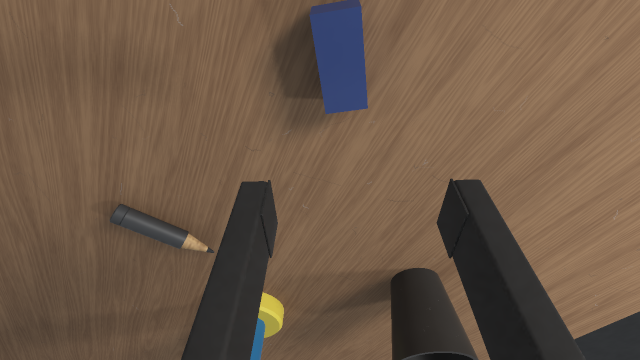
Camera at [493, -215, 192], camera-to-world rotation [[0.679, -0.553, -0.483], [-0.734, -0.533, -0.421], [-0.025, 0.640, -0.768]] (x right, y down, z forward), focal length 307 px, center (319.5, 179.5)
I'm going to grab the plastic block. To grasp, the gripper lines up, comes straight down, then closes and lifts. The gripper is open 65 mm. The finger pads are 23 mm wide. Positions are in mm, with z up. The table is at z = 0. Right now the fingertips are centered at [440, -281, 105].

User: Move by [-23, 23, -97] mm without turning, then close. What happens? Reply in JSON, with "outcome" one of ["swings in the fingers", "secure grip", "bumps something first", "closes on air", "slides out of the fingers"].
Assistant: {"outcome": "bumps something first"}

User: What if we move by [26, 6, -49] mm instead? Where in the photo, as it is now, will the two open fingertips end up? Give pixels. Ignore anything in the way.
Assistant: [312, 93] and [454, 90]

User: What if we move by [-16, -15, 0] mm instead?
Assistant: [279, 239] and [429, 239]
